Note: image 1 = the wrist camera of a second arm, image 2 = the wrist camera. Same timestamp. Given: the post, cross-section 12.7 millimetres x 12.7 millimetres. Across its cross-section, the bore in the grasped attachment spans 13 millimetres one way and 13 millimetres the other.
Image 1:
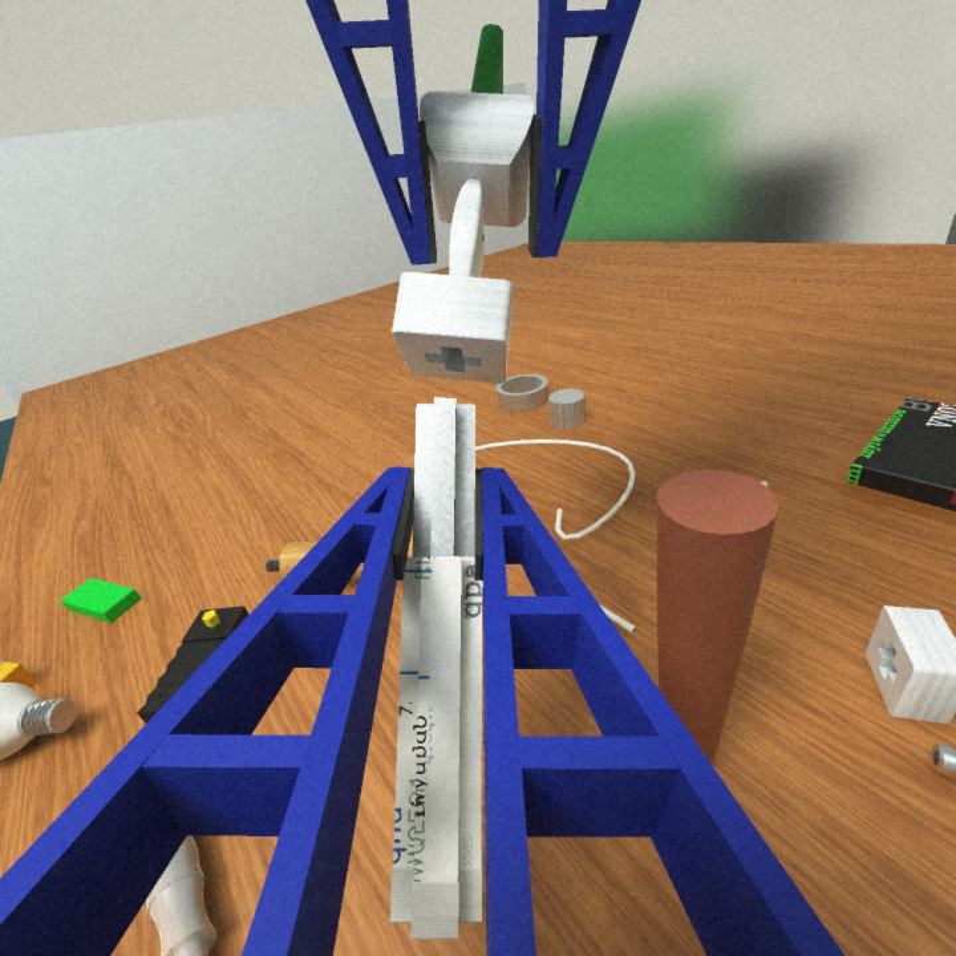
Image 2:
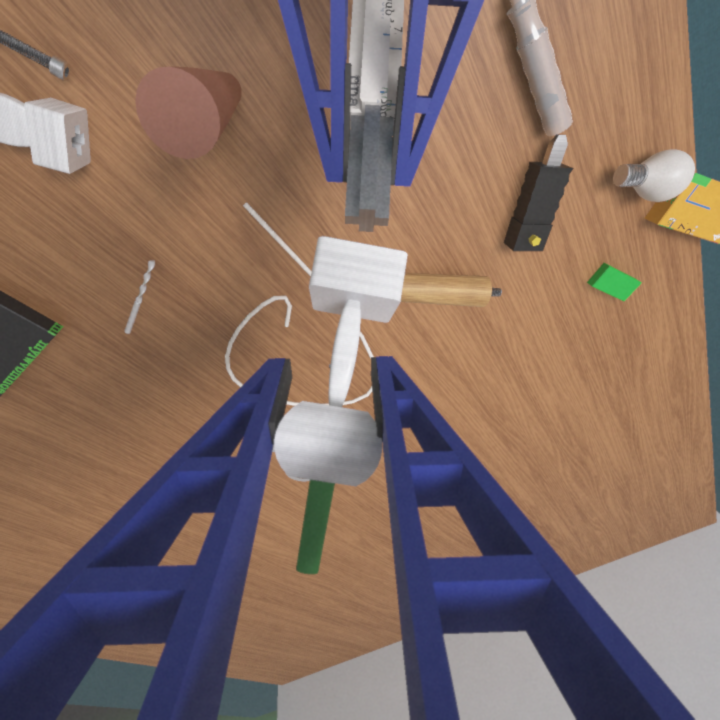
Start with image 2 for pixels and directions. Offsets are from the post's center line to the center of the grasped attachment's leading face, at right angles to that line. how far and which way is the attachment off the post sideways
1 mm left

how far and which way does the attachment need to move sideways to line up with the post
1 mm right

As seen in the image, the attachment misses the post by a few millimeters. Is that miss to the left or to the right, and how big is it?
To the left, 1 mm

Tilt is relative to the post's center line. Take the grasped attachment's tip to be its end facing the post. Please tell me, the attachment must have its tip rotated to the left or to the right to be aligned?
To the left.

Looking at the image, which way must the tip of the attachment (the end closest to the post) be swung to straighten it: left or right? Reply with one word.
left

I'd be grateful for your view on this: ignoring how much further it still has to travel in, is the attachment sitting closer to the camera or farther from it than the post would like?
farther

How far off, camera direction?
2 mm too far from the camera.

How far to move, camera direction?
2 mm toward the camera.

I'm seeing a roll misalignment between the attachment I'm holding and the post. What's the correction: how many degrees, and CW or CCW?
3° CCW

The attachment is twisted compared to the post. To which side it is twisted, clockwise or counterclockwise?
Clockwise

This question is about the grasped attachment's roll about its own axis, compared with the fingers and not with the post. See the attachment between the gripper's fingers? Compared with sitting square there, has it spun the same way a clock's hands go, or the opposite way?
It has spun the same way as a clock's hands, by 3°.

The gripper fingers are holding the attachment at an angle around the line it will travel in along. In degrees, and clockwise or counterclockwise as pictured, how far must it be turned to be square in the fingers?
3 degrees, counterclockwise

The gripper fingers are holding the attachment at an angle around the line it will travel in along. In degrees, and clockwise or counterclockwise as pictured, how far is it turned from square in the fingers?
3 degrees, clockwise
